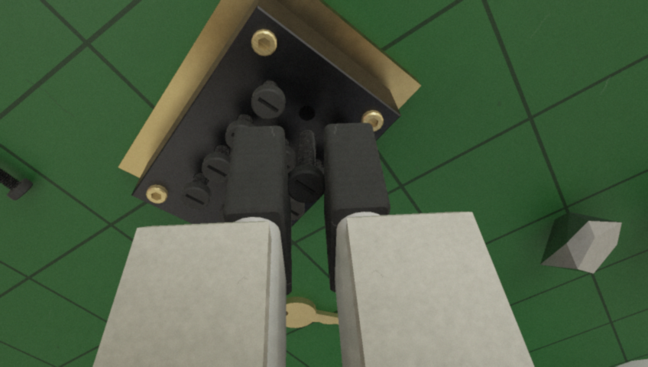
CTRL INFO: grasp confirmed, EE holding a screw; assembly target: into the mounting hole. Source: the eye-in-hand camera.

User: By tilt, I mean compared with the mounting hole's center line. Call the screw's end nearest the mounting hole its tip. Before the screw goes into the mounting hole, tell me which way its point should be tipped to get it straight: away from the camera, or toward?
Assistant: Toward
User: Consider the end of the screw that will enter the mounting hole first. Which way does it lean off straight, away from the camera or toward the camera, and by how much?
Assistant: Away from the camera, 6.0°
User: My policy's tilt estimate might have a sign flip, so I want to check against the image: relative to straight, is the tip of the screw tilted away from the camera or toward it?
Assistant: The tip is tilted away from the camera.
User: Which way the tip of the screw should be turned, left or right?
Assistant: It should be turned to the left.
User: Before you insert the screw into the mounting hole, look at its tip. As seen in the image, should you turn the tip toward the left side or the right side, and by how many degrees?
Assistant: The left side, 2.1 degrees
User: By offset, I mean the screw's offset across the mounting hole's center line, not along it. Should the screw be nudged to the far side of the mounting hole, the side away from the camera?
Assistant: No
